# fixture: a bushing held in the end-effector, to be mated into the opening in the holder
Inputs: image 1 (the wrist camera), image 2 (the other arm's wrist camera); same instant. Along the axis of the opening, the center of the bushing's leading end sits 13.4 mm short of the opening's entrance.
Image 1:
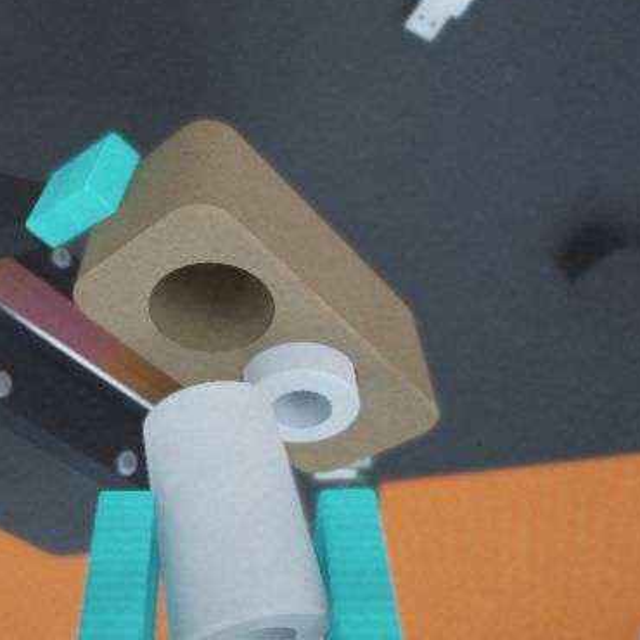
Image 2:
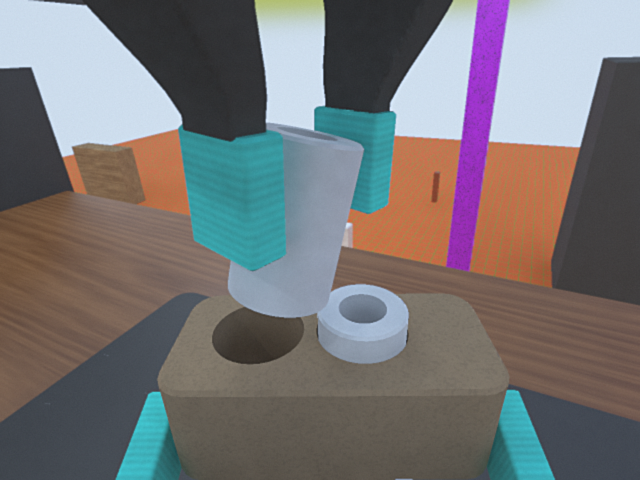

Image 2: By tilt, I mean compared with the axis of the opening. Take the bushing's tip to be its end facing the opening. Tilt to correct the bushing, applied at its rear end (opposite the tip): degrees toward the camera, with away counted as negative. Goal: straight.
4°
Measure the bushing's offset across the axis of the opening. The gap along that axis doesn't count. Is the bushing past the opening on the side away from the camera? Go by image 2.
No
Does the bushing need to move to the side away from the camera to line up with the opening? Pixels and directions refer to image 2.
Yes
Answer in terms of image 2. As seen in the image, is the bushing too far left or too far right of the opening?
Too far right
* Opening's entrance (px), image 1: (211, 310)
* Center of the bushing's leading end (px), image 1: (208, 419)
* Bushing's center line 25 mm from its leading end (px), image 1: (250, 622)
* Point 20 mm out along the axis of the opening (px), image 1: (204, 428)
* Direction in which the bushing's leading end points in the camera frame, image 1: [-0.19, -0.66, 0.72]
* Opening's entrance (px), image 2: (258, 330)
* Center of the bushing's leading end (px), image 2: (279, 288)
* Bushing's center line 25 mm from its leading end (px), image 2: (305, 147)
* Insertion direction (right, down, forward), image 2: [0.01, 0.90, 0.44]
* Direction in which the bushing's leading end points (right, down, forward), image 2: [-0.20, 0.92, 0.33]
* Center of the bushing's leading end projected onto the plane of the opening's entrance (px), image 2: (284, 347)
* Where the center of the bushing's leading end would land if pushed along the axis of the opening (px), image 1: (212, 345)
